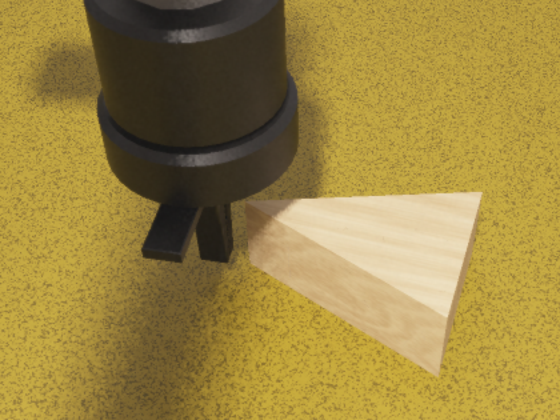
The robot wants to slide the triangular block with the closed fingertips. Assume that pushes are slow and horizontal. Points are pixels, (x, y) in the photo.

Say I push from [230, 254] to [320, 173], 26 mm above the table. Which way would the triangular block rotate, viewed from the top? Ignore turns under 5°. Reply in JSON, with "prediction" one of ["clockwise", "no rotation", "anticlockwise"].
{"prediction": "clockwise"}
